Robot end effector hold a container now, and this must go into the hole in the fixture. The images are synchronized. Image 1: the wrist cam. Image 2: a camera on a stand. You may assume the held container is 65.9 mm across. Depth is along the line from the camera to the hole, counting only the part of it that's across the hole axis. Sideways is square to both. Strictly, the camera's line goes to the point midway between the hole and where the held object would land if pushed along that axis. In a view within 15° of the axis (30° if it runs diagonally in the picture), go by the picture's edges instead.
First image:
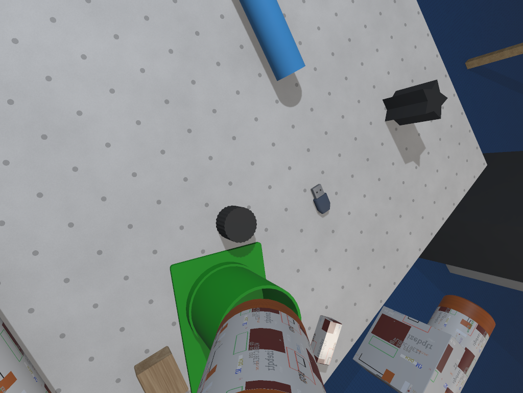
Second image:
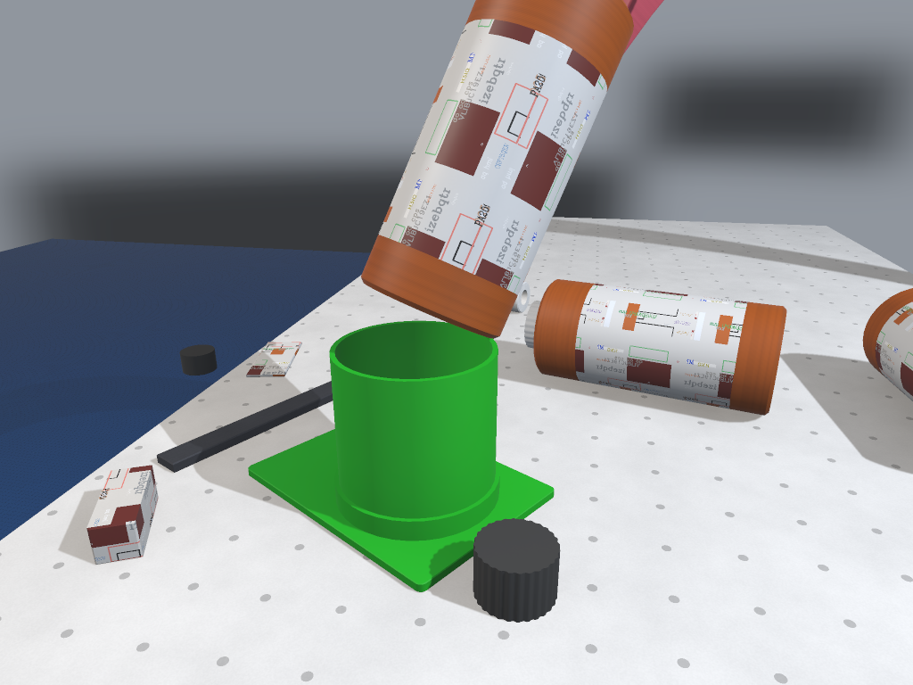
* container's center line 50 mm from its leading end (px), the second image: (474, 203)
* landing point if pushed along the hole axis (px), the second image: (429, 343)
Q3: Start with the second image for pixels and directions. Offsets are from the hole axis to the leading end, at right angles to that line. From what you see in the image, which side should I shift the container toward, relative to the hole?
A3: The left
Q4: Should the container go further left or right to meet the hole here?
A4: left
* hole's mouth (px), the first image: (261, 333)
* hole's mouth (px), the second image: (414, 347)
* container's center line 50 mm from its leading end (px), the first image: (261, 382)
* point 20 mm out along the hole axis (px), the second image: (413, 303)
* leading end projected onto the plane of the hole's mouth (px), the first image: (251, 335)
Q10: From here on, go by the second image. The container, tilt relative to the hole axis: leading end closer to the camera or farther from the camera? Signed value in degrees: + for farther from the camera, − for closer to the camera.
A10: -14
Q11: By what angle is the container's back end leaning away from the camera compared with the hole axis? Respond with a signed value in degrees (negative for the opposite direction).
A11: 14
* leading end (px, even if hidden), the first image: (261, 344)
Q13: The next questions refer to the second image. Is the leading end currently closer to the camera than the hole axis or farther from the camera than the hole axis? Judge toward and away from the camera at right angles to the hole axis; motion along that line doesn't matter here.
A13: farther
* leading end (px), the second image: (429, 310)
